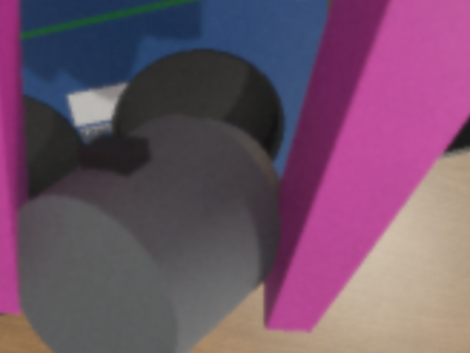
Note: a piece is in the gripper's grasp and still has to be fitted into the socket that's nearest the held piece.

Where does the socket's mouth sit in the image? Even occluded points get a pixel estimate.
[196, 132]

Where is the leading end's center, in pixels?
[220, 191]

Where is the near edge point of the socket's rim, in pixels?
[192, 55]

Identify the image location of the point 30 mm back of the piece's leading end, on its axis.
[103, 284]

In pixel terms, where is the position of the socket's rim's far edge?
[201, 201]

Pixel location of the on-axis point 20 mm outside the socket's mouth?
[199, 203]

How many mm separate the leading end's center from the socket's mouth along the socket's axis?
16.5 mm

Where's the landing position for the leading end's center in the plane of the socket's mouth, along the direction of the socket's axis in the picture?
[216, 134]

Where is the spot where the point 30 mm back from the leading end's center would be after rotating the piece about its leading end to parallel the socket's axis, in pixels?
[228, 319]

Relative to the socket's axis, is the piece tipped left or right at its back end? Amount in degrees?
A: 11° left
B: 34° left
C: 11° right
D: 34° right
B

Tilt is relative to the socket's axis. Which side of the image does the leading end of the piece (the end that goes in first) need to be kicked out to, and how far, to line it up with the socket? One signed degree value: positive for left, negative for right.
34°

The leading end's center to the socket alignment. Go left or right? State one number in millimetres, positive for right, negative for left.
-3.2

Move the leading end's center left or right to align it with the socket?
left

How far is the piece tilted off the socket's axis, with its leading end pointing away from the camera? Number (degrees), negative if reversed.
+7

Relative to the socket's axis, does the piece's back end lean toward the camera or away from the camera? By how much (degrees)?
toward, 7°
